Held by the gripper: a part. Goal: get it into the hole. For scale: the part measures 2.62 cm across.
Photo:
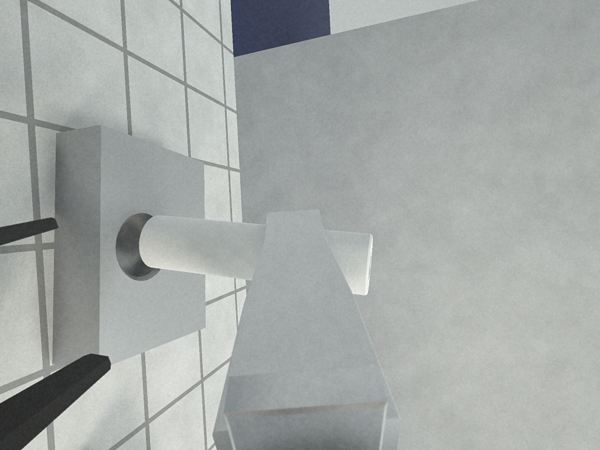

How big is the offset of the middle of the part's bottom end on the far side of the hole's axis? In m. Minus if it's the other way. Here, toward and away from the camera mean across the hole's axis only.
0.005
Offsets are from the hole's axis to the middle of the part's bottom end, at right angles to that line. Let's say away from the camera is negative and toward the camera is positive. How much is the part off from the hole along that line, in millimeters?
-5 mm
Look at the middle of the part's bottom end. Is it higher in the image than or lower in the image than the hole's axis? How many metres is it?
Higher, 0.002 m
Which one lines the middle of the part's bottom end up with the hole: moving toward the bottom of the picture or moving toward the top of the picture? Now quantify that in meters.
Down, 0.002 m
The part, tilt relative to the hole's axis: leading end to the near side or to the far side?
Near side
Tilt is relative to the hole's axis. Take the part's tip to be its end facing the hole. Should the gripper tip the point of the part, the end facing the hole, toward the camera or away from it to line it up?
Away from it
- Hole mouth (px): (143, 246)
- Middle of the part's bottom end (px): (157, 241)
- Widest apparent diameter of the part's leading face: 53 px
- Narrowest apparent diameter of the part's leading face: 33 px
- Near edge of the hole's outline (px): (119, 247)
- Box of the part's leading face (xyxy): [139, 215, 172, 267]
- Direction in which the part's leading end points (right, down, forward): [-0.97, -0.08, 0.24]
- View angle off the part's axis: 54 degrees
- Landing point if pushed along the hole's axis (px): (151, 241)
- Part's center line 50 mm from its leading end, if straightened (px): (246, 238)
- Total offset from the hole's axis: 0.006 m
